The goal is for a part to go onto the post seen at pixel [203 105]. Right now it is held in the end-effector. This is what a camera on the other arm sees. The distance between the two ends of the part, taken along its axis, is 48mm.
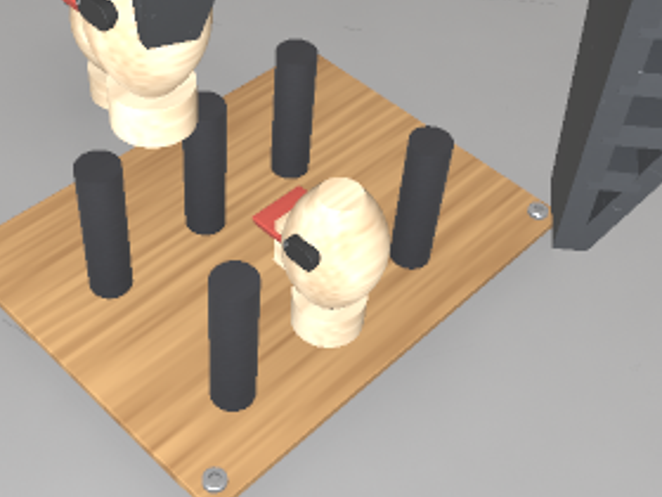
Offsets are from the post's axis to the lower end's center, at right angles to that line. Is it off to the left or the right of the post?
left

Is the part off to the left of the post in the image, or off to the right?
It's off to the left.

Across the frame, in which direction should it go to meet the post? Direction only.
right

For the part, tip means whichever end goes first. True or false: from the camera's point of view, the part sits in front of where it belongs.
True

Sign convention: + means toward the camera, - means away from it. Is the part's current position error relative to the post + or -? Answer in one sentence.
The error is +.
